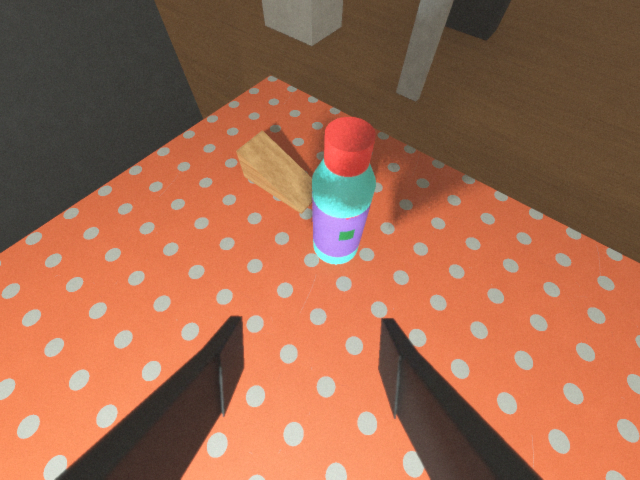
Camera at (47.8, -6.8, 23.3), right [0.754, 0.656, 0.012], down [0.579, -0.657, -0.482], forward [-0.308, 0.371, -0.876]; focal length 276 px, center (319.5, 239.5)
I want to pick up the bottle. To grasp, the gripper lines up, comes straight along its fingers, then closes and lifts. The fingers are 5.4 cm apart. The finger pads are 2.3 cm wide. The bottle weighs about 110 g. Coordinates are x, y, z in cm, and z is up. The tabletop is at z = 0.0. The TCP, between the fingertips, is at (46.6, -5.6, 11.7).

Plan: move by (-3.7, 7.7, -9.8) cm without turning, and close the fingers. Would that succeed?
No
